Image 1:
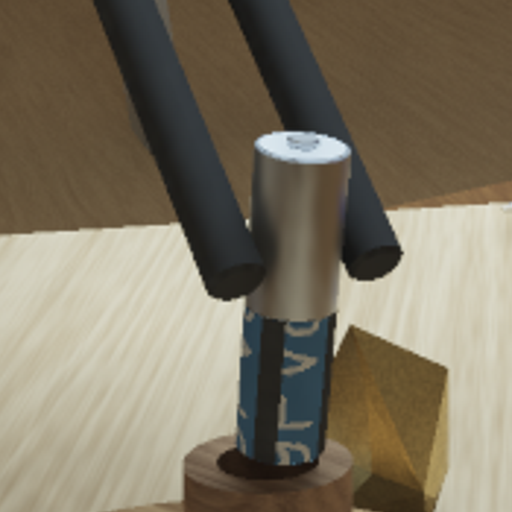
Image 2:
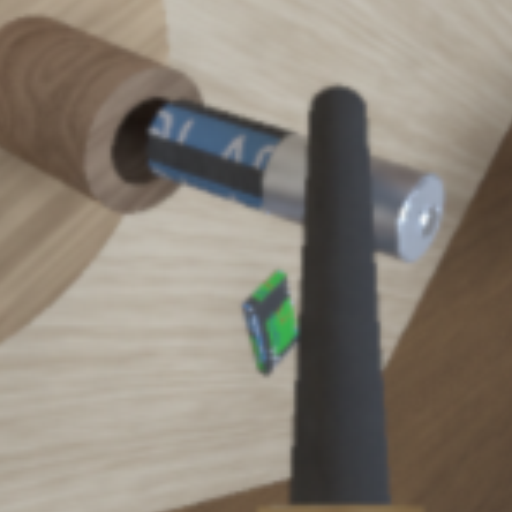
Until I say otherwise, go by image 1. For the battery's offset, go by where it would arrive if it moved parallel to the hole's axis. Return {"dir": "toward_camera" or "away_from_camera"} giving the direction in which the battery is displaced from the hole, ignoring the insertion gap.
{"dir": "toward_camera"}
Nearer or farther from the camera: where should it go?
farther
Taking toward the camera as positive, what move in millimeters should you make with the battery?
-2.2 mm
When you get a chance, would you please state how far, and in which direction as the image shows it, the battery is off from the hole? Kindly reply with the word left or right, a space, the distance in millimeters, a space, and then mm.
right 2.0 mm
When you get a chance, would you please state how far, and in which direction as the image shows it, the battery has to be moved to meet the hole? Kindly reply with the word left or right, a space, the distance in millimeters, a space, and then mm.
left 2.0 mm
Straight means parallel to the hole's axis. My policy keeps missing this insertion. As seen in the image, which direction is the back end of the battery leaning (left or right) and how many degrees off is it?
Right, 4.3 degrees
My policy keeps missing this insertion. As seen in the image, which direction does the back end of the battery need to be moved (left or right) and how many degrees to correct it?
Left, 4.3 degrees
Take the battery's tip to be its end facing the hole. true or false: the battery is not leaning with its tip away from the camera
false
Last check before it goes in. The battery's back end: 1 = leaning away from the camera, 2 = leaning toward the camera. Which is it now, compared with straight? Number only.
2
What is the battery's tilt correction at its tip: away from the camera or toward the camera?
The tip needs 6.9° toward the camera.
